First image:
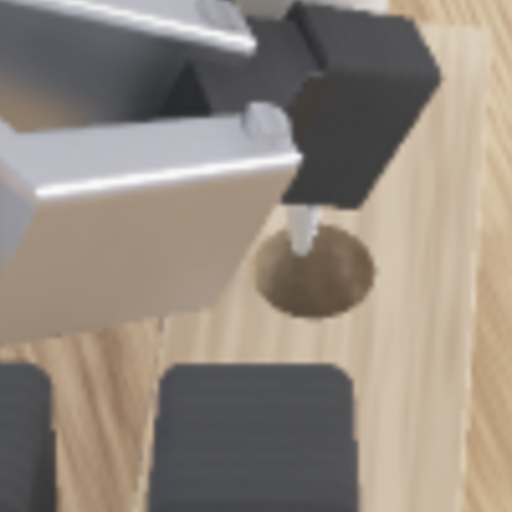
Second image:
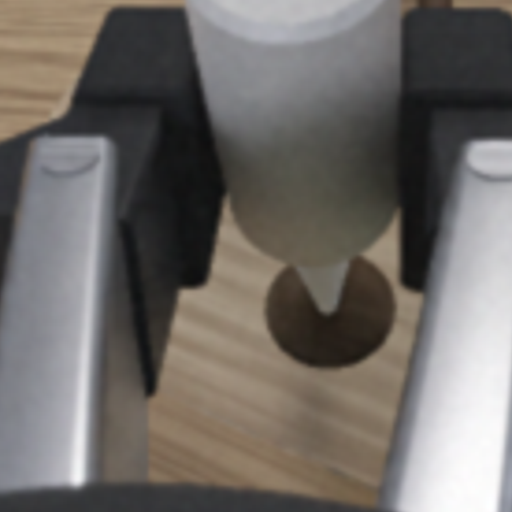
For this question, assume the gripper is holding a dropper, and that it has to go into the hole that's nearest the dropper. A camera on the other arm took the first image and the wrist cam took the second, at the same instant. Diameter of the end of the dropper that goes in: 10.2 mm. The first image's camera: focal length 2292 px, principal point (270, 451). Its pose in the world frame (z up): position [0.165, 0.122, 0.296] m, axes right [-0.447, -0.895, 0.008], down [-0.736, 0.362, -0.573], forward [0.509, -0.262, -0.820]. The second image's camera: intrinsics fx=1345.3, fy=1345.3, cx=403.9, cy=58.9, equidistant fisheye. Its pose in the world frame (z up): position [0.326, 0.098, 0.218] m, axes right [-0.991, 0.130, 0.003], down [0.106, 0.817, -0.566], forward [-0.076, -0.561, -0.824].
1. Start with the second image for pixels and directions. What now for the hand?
It's lined up and straight, so slide it straight in.

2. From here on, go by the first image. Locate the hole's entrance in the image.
(313, 270)

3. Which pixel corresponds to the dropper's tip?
(300, 248)

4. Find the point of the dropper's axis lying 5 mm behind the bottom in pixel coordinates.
(301, 222)

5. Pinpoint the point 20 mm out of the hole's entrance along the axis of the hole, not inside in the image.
(317, 163)

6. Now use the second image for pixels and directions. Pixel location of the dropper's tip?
(327, 304)

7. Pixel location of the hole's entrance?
(330, 308)

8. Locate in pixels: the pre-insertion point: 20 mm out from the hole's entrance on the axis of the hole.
(321, 231)

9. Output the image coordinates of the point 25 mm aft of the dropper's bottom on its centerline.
(315, 200)

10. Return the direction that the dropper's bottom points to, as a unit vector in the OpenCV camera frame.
[0.00, 0.57, 0.82]

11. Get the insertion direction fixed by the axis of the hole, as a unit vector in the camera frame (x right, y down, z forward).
[0.00, 0.57, 0.82]

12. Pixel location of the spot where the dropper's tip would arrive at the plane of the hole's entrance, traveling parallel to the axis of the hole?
(329, 321)

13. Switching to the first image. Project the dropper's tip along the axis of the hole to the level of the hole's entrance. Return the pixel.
(300, 273)

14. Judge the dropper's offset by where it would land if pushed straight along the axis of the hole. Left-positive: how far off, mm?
2 mm

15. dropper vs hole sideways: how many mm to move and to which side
2 mm, right
